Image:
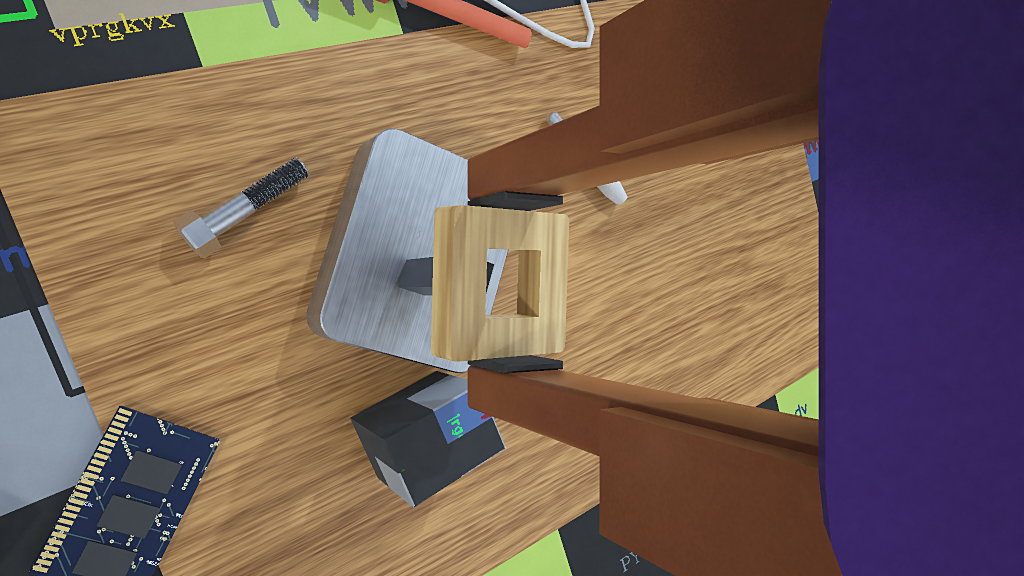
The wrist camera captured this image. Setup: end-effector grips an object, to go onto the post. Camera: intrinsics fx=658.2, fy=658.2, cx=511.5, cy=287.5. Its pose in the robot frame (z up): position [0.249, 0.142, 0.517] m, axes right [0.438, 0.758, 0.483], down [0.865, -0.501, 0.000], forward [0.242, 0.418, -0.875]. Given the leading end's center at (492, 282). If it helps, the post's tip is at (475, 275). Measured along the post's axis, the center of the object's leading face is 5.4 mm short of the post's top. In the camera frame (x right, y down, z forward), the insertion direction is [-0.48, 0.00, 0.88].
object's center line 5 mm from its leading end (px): (503, 282)
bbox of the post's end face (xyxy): [455, 253, 494, 297]
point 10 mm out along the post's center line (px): (491, 274)
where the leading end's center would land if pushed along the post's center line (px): (483, 282)
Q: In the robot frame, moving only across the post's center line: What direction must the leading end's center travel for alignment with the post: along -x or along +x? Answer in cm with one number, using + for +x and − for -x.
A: -0.3
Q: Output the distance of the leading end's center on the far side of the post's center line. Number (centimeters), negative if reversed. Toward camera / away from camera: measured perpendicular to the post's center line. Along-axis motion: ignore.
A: 0.3
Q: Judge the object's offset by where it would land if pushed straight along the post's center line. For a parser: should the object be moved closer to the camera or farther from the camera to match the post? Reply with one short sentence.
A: It should be moved closer to the camera.
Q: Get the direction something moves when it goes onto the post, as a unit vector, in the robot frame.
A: [0.00, 0.00, -1.00]
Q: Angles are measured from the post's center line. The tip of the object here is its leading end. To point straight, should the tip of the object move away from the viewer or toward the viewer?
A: away
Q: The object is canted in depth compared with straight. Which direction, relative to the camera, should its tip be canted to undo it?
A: Away from the camera
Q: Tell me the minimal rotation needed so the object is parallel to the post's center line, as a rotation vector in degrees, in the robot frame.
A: [7, -8, 0]
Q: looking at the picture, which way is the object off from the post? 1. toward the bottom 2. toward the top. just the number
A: 1
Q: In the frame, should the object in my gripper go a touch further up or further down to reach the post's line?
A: up
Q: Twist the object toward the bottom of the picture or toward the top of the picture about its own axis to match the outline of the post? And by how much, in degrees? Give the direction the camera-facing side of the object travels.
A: up, 17°
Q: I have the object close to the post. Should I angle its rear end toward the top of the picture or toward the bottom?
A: Top
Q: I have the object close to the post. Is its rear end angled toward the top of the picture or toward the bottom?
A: Bottom
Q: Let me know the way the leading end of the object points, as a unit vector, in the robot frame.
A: [-0.13, -0.12, -0.98]
